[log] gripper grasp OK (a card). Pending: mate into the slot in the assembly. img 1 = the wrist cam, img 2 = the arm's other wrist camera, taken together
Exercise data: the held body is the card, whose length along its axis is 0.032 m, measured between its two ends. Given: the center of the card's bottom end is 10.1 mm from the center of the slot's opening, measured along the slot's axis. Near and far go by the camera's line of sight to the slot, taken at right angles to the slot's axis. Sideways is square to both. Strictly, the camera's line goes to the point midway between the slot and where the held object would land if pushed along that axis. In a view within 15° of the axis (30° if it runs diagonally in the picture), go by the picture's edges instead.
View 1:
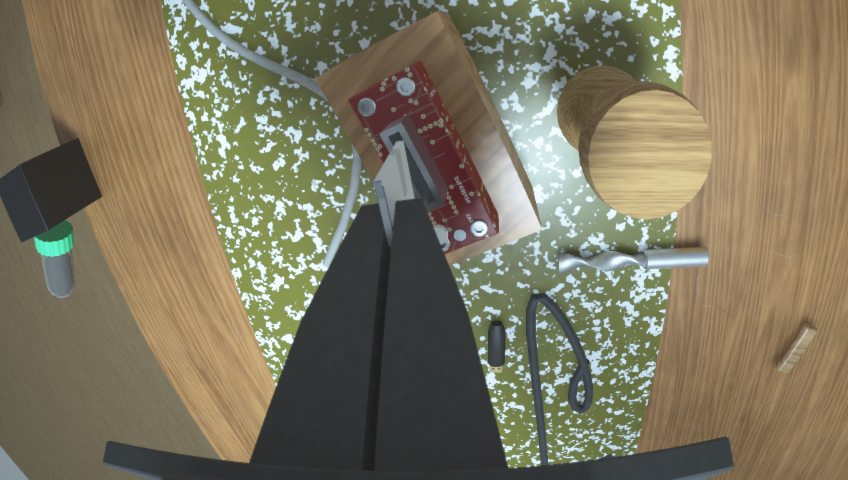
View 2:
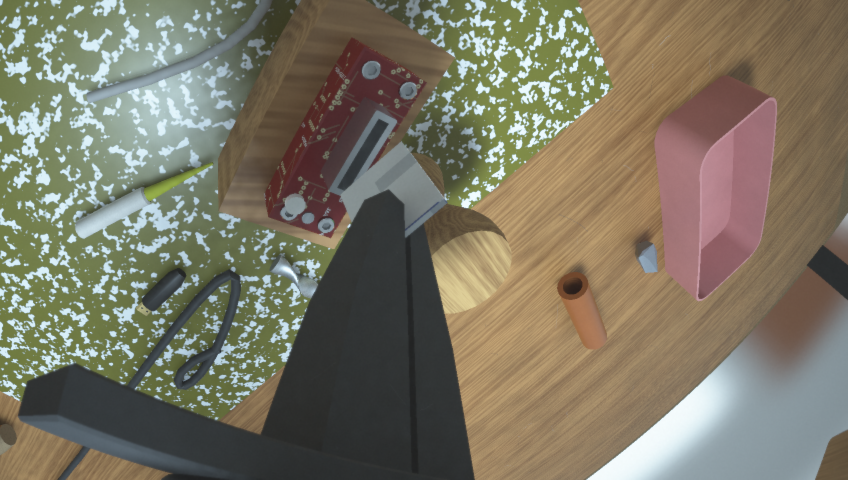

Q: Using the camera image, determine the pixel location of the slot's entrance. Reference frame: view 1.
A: (412, 169)

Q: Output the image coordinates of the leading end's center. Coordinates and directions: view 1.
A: (407, 178)

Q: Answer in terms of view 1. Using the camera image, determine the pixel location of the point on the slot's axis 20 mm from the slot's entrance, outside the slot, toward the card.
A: (401, 191)

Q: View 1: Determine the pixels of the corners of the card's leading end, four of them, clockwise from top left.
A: (396, 141), (403, 140), (417, 214), (411, 215)

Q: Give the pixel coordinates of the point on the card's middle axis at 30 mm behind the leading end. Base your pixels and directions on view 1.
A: (389, 224)

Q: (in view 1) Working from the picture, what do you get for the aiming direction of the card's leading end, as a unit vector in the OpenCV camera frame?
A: [0.11, -0.48, 0.87]

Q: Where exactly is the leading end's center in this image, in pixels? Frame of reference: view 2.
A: (372, 169)

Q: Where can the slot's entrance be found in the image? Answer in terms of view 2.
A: (362, 156)

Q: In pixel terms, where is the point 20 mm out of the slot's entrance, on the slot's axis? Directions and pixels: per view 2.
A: (381, 185)

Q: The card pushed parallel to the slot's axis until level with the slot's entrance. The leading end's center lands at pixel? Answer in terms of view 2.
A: (363, 155)

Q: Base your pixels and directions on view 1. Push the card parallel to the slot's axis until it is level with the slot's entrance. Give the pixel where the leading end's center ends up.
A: (412, 168)

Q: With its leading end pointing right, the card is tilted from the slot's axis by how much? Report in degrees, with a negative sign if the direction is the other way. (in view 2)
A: 1

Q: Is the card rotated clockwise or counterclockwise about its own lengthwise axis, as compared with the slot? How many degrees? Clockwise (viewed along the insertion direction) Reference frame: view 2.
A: Clockwise, 18 degrees

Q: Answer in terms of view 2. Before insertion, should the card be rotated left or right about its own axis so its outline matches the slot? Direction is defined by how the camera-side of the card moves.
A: Left

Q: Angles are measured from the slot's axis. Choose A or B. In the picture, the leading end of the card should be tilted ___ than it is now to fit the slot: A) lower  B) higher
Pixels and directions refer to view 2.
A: A

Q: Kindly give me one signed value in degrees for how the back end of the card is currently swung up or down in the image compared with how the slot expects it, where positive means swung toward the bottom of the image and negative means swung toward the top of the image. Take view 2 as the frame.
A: +2°
